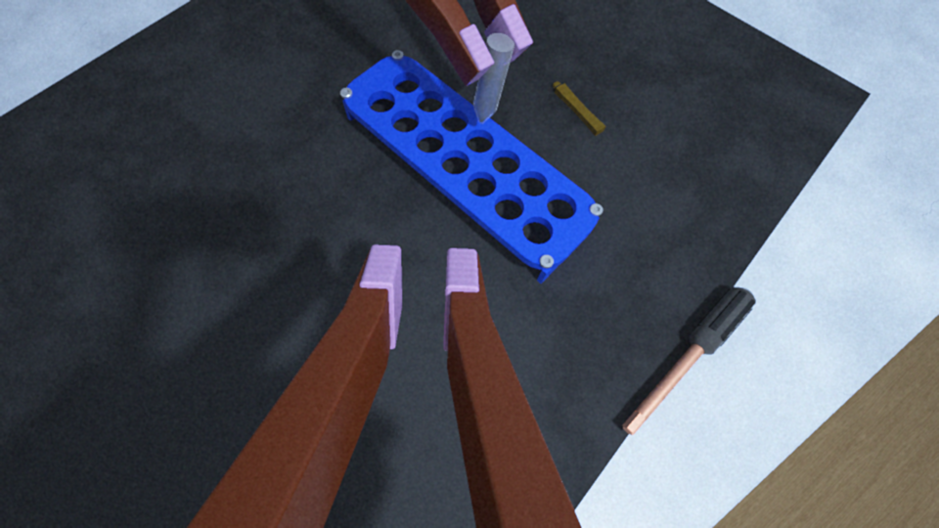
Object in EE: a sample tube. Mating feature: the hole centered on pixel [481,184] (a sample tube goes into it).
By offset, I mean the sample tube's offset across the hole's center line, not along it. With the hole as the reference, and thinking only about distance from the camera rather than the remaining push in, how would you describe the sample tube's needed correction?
Closer to the camera
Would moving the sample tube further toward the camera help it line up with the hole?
Yes
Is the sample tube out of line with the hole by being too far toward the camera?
No
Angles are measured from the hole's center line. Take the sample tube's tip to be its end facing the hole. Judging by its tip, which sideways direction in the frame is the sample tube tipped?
Left
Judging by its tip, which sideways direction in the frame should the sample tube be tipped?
Right
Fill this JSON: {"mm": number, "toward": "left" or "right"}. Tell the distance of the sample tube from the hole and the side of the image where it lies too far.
{"mm": 3.9, "toward": "left"}
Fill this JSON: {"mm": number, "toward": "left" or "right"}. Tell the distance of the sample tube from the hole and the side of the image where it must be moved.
{"mm": 3.9, "toward": "right"}
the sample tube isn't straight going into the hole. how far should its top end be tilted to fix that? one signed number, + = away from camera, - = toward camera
-6°
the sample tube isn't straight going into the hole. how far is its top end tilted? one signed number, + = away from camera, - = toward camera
+6°
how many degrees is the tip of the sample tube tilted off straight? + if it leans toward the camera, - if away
+6°
